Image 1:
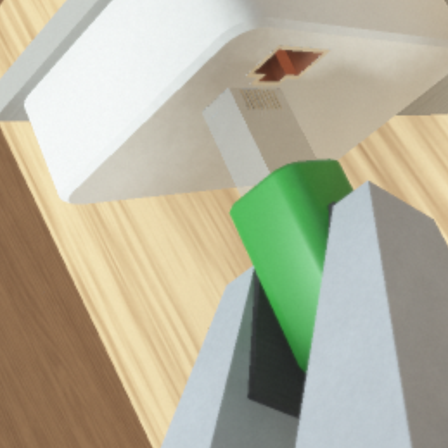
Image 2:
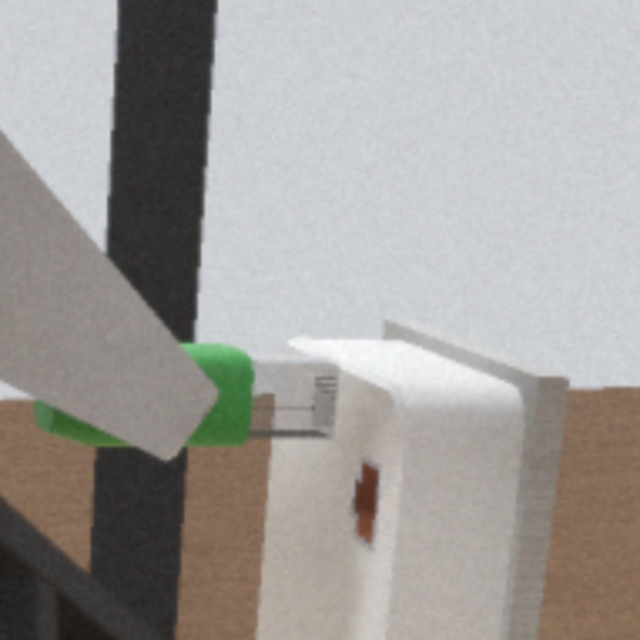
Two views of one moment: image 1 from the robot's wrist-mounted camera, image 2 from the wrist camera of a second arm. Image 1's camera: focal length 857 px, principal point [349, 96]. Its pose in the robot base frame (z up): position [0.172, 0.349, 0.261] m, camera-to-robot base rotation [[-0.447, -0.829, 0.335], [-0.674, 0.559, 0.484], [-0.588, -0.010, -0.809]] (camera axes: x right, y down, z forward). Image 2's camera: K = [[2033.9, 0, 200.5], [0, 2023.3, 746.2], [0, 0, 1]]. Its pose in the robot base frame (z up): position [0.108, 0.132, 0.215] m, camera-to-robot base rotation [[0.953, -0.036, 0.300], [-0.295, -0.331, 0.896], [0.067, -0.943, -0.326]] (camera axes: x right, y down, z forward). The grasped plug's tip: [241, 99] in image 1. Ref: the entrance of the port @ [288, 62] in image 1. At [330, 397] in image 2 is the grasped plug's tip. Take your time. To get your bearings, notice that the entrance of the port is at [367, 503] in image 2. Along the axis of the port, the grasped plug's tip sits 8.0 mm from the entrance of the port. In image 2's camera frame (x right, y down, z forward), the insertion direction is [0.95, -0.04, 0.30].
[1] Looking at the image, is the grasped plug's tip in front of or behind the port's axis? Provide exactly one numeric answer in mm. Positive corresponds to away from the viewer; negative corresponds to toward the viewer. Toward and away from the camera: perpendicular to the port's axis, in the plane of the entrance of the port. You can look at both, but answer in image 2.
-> -3.7

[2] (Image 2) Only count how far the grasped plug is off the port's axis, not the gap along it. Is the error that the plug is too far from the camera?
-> No

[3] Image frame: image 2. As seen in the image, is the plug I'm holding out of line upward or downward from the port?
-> upward

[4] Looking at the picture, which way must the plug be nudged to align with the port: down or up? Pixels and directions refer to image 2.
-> Down
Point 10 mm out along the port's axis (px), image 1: [314, 111]
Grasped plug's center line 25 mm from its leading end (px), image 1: [312, 244]
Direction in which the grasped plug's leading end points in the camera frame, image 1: [-0.45, -0.83, 0.33]
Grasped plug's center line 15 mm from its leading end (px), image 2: [237, 395]
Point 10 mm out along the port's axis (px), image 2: [308, 503]
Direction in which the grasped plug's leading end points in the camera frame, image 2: [0.95, -0.04, 0.30]
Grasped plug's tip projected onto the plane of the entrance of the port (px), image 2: [378, 397]
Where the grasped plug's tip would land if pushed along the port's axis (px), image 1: [220, 56]

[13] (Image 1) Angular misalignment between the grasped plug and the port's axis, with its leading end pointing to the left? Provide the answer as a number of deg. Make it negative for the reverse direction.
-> 0
